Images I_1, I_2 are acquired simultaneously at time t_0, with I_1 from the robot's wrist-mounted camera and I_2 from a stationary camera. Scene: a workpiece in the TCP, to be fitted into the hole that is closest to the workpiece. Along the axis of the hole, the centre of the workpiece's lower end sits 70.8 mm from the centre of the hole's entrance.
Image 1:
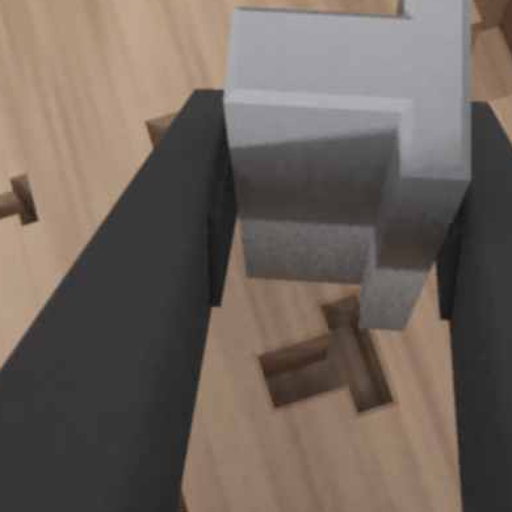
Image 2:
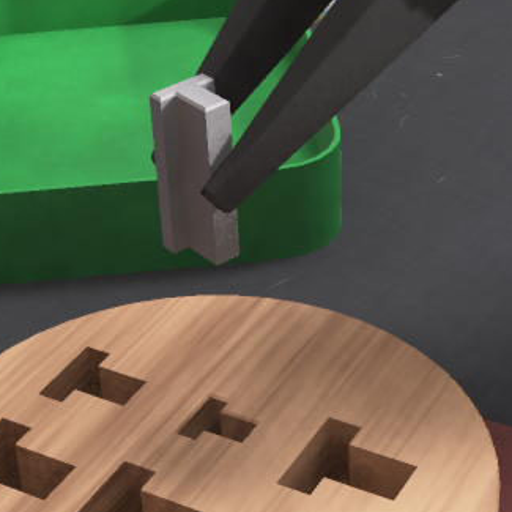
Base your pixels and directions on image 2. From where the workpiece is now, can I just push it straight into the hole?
No. Roll the workpiece 22 degrees anticlockwise, as seen from its top. Then guide it straight in.
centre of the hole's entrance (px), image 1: [320, 363]
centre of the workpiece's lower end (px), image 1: [327, 251]
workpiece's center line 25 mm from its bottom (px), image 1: [334, 183]
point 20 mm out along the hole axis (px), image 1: [322, 340]
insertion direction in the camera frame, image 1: [0.02, 0.36, 0.93]
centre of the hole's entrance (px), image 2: [221, 422]
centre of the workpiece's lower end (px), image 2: [208, 249]
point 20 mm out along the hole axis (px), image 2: [218, 375]
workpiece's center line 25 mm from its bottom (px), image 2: [203, 180]
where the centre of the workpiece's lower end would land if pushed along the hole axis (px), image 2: [220, 423]
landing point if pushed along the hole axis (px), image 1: [319, 360]
